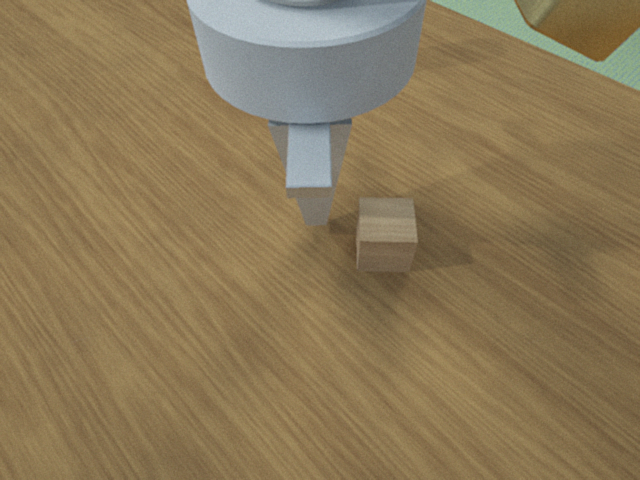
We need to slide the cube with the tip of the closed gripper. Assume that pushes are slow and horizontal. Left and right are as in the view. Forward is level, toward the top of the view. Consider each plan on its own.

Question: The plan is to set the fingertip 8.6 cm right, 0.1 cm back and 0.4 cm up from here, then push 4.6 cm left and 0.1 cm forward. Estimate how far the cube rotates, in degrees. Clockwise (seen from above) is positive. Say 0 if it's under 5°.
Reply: -35

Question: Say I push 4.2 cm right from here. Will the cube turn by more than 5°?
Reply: Yes.

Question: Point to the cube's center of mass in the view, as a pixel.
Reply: (384, 235)
